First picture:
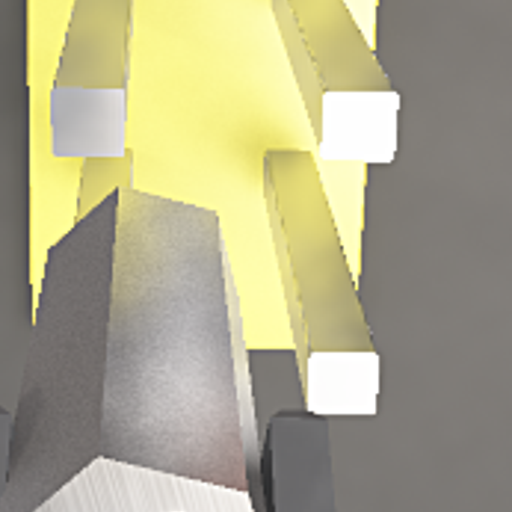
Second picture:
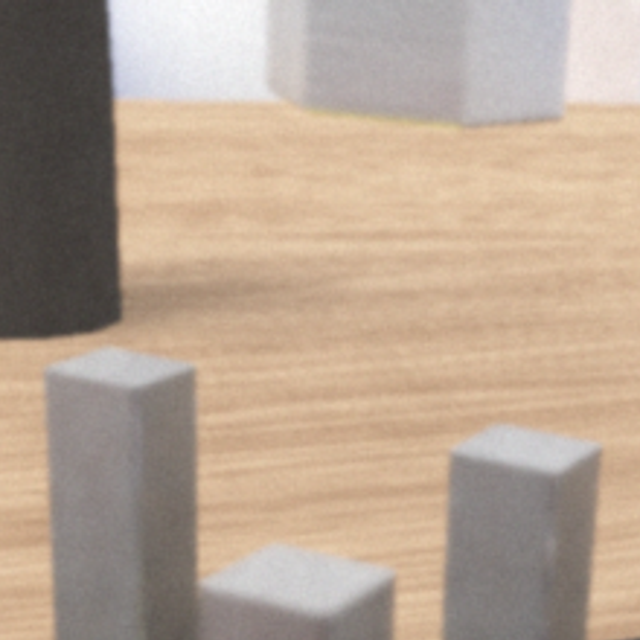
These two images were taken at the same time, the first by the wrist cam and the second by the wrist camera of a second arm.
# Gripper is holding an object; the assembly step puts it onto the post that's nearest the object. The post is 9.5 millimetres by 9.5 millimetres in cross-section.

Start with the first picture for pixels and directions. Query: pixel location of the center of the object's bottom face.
[144, 272]
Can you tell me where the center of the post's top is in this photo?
[87, 122]
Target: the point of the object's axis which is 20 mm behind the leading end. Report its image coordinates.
[141, 378]
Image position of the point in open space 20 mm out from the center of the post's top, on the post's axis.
[77, 188]
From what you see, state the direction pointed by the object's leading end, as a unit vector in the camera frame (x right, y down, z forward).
[0.00, -0.26, 0.96]
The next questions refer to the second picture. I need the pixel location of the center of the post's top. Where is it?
[527, 447]
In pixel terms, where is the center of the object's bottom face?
[413, 105]
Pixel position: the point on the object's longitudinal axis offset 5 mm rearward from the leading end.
[416, 32]
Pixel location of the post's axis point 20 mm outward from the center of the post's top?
[543, 191]
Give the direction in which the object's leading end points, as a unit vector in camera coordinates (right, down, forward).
[-0.08, 0.91, 0.41]
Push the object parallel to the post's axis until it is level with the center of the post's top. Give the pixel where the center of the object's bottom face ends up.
[401, 454]
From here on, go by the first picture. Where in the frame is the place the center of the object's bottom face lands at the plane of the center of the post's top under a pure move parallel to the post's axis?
[146, 174]
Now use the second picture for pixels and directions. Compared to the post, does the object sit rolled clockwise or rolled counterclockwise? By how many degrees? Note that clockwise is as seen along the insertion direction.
15 deg counterclockwise
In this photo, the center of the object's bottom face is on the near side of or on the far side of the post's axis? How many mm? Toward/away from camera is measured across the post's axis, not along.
4 mm to the near side
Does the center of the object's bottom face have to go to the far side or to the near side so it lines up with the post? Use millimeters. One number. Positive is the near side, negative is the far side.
-4
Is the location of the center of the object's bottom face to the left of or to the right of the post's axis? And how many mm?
10 mm left
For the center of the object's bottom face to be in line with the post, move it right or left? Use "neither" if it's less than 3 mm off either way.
Right
